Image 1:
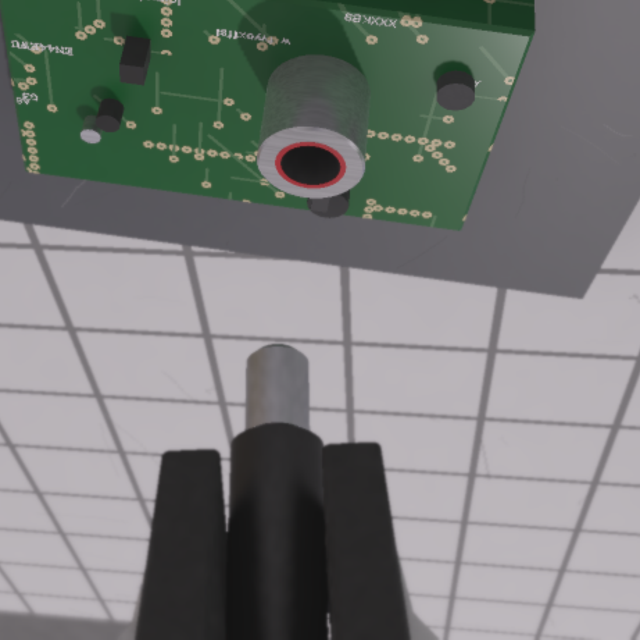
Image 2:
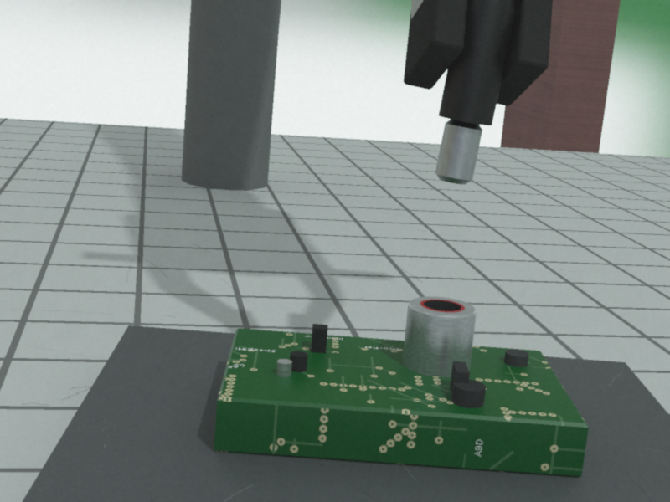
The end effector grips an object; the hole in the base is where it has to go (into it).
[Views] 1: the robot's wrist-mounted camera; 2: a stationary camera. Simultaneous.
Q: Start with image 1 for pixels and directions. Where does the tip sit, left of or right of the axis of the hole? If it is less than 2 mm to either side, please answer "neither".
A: neither

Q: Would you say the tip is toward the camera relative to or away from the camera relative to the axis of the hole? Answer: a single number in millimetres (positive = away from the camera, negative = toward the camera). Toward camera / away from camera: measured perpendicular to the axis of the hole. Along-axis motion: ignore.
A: 4

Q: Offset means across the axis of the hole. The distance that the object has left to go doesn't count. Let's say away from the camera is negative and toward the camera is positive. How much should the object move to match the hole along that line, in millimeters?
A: +4 mm

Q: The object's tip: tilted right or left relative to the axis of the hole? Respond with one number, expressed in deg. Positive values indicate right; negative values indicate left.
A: -5.7

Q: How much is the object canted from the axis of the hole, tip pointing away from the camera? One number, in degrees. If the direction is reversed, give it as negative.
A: 2.0

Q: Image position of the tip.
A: (277, 355)

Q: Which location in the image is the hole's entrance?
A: (310, 165)

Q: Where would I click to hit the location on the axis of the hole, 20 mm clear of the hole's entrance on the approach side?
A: (298, 275)

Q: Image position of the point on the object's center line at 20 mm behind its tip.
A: (277, 489)

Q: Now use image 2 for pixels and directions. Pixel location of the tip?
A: (452, 181)

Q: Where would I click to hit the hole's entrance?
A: (442, 305)

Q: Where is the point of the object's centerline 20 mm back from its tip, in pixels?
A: (470, 94)

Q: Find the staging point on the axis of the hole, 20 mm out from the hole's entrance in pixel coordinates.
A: (451, 223)

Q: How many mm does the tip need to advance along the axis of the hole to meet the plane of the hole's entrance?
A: 31 mm

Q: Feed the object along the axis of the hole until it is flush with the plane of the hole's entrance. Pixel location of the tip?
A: (438, 310)

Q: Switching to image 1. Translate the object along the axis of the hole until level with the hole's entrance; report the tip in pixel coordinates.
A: (298, 182)

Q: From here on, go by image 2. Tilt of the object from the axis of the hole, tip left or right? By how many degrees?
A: left, 5.2 degrees
